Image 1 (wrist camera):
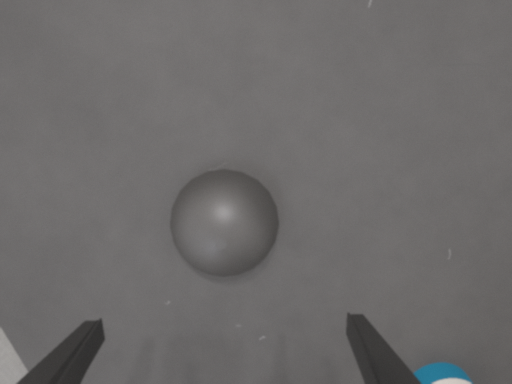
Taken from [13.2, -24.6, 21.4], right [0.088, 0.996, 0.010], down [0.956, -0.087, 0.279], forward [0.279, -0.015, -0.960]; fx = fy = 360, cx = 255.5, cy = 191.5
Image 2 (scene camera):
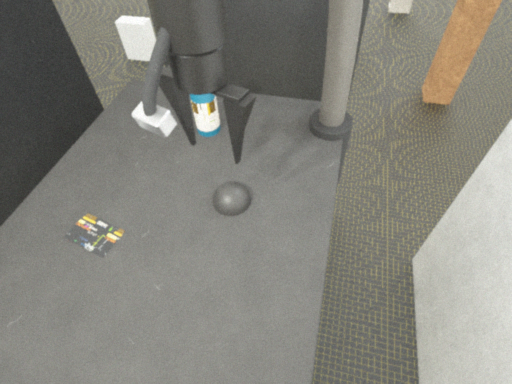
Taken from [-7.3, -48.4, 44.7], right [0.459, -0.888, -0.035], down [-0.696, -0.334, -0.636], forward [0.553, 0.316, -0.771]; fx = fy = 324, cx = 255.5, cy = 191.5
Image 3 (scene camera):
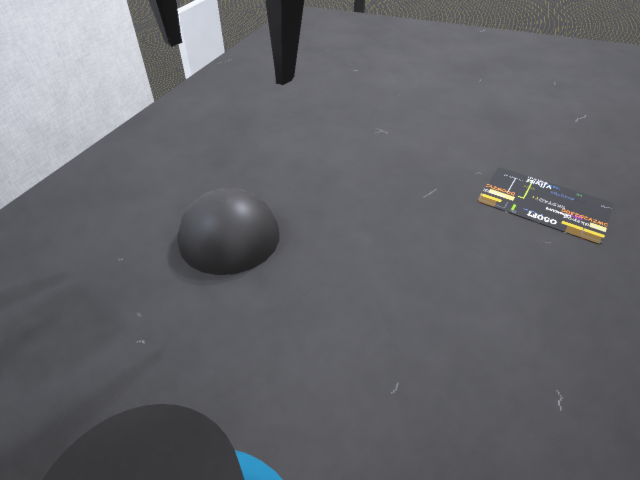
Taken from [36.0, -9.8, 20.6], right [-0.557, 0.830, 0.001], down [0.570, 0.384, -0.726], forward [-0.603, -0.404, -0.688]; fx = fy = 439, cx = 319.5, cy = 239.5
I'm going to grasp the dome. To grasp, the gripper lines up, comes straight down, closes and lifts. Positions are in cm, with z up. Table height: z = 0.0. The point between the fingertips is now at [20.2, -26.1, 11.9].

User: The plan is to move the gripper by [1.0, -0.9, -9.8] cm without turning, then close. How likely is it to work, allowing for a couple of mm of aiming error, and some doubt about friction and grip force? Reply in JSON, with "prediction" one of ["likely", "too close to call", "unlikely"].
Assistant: {"prediction": "unlikely"}
